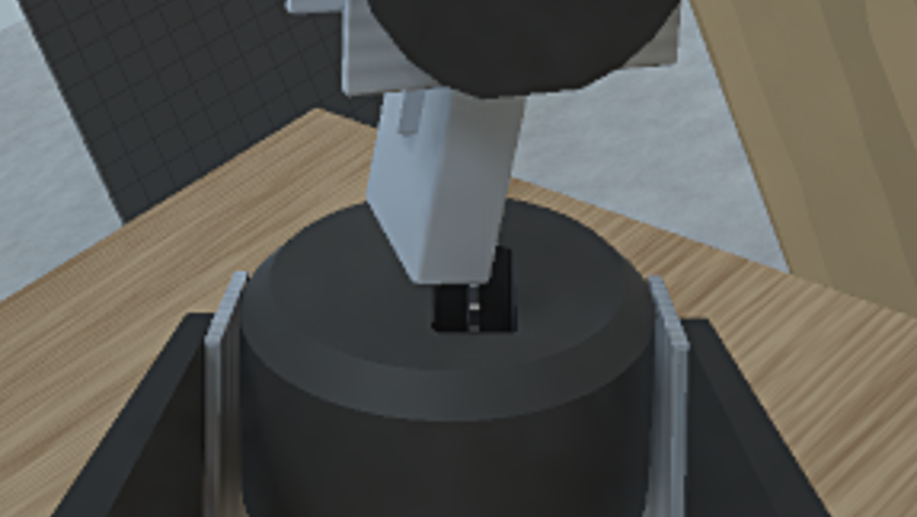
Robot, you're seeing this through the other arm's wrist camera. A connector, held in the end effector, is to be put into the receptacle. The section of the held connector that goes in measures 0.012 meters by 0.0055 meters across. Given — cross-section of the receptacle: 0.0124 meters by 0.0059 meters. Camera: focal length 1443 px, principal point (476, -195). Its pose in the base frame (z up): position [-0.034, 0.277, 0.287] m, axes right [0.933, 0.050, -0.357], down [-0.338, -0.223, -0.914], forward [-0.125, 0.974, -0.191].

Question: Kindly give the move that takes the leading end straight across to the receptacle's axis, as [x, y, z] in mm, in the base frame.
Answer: [3.1, 3.3, -1.4]
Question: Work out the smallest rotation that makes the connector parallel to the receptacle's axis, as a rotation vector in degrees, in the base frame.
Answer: [0, -10, 0]
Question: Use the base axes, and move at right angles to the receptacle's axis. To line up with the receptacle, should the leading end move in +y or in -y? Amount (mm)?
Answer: 3.3 mm +y
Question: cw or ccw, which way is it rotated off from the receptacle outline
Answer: ccw
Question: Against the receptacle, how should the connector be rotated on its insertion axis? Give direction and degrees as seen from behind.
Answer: Clockwise 19.8°
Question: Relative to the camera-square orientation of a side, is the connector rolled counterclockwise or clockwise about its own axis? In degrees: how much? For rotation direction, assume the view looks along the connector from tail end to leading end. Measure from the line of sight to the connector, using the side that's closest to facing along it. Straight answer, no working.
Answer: 23.8 deg counterclockwise
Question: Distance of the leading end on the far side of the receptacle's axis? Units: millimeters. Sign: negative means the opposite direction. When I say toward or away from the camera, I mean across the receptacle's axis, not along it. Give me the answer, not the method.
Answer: -3.1
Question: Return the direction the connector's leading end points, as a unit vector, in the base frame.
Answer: [-0.53, -0.04, -0.85]
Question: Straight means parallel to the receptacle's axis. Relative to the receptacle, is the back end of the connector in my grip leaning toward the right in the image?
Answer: Yes
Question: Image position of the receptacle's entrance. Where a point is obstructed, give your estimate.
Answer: (474, 287)
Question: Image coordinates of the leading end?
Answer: (423, 239)
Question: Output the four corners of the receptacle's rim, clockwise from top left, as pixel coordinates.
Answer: (434, 245), (512, 246), (518, 334), (431, 333)
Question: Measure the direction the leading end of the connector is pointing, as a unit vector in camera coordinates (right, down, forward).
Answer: [-0.19, 0.96, 0.19]
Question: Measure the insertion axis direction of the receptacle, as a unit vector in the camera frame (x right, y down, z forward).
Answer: [-0.02, 0.98, 0.18]
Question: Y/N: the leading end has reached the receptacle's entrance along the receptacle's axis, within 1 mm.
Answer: No
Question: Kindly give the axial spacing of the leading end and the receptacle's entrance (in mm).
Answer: 5.2
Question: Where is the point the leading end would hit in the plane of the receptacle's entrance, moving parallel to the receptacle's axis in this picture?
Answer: (423, 309)
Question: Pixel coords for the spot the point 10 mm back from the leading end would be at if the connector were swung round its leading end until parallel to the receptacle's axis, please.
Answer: (425, 103)
